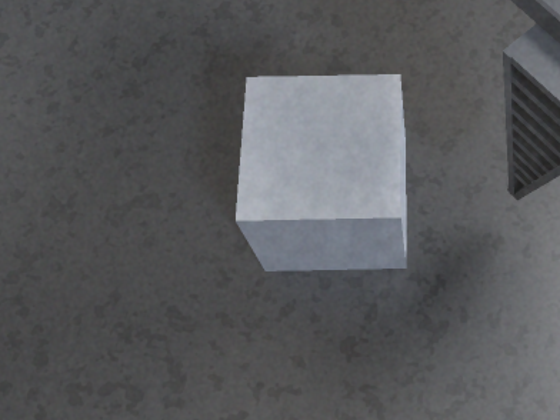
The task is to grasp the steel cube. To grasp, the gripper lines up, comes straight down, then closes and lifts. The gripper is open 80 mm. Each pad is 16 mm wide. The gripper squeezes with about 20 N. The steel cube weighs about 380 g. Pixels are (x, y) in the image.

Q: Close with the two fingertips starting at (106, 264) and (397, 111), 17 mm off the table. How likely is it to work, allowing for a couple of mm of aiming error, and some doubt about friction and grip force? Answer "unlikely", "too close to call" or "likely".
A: too close to call
